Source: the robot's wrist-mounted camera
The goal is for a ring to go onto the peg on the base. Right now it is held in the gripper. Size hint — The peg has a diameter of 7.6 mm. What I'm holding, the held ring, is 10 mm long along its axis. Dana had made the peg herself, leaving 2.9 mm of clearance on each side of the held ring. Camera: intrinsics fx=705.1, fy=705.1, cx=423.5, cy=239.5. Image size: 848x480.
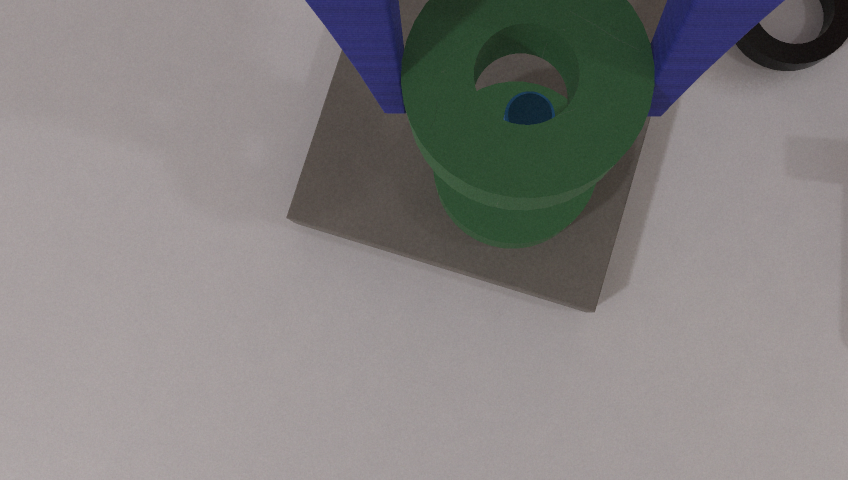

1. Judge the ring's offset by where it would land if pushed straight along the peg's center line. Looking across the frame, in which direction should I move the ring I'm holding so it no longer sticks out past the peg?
To the right.
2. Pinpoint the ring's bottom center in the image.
(520, 98)
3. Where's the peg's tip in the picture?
(529, 114)
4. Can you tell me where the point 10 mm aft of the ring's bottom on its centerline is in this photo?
(526, 74)
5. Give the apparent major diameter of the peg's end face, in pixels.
44
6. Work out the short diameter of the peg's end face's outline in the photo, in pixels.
42
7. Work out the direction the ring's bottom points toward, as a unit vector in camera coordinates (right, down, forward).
[0.06, 0.11, 0.99]
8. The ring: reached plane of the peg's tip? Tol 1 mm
No
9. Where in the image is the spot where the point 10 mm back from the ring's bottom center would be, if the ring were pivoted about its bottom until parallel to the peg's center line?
(526, 74)
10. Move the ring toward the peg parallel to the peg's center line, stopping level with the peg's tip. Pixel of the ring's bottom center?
(517, 110)
